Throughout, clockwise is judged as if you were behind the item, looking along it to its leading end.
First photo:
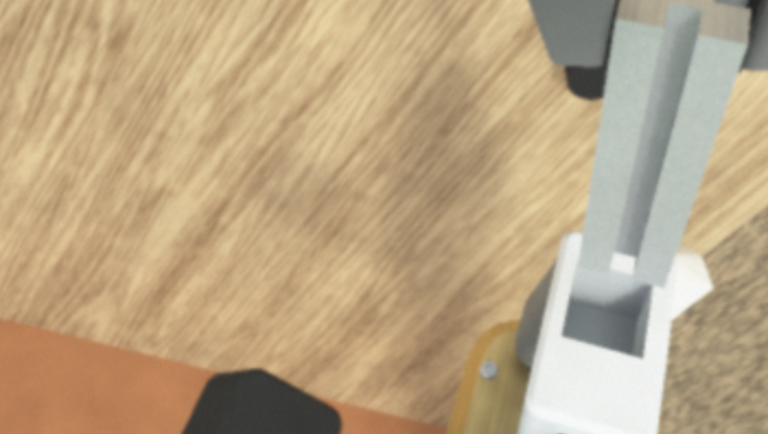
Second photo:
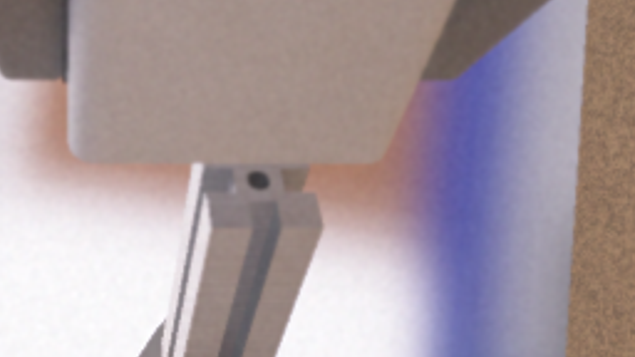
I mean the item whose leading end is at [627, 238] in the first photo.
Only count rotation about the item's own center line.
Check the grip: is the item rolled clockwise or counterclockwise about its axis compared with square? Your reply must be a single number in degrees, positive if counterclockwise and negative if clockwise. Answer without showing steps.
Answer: -13
